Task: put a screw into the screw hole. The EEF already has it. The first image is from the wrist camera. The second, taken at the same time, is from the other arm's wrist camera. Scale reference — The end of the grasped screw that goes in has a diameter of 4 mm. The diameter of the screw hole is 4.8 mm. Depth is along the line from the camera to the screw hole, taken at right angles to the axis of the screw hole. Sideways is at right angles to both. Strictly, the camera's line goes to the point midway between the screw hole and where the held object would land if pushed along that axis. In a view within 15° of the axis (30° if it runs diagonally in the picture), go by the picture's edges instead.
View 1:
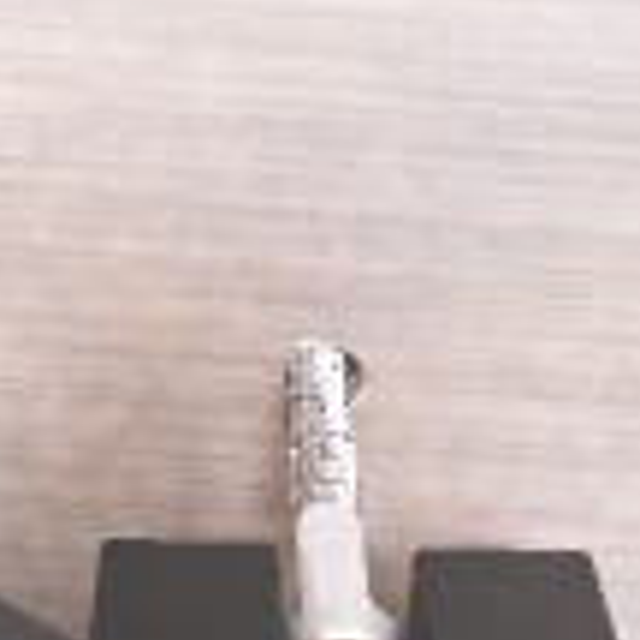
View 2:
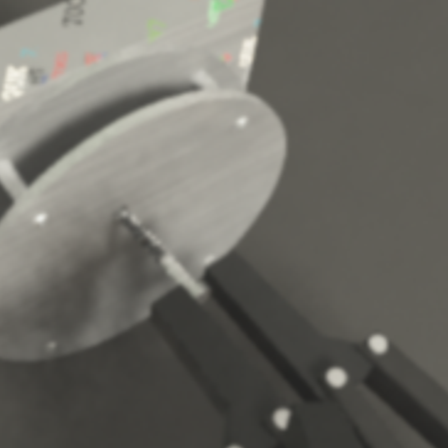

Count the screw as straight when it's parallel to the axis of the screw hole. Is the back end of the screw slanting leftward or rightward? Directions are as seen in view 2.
It slants rightward.
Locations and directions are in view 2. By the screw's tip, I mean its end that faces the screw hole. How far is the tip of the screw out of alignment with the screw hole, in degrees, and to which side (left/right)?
4 degrees, left
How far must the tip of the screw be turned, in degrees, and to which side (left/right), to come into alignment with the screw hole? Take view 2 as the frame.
4 degrees, right
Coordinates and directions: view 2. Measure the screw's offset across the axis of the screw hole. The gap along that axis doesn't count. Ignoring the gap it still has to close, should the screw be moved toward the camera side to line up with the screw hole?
No
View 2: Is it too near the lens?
Yes
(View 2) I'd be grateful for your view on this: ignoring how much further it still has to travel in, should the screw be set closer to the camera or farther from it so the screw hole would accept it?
farther
